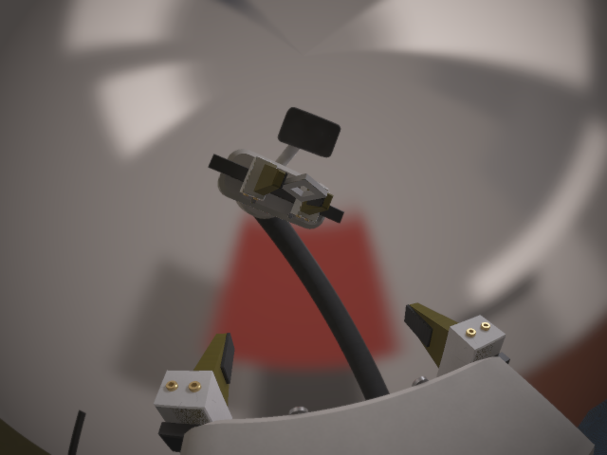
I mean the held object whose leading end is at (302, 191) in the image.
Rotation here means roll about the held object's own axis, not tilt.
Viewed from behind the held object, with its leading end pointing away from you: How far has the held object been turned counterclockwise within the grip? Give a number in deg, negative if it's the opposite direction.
21
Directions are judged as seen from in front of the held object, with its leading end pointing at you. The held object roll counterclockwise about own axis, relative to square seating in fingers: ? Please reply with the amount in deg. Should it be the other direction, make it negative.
-21
